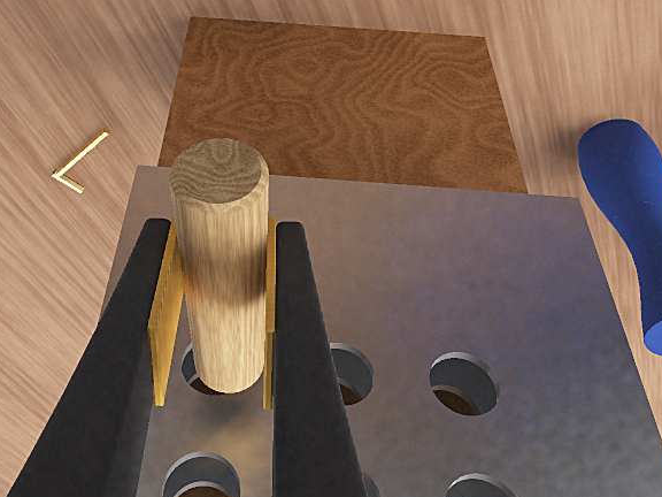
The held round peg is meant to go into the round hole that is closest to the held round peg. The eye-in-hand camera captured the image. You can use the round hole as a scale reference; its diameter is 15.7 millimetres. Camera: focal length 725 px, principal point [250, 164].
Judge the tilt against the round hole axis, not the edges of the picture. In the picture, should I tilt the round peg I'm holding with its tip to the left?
Yes
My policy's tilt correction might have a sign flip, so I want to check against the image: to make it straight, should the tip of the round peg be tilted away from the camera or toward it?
The tip should be tilted toward the camera.
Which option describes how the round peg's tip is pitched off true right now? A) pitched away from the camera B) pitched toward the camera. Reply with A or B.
A
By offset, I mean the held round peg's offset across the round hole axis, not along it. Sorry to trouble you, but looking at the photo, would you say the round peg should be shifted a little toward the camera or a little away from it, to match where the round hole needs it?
away
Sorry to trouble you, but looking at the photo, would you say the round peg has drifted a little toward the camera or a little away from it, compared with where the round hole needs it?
toward
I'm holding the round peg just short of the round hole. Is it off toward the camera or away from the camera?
It's off toward the camera.
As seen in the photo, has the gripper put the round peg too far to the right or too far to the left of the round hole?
It has put it too far to the right.
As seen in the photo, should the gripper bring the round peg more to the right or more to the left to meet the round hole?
It should bring it more to the left.
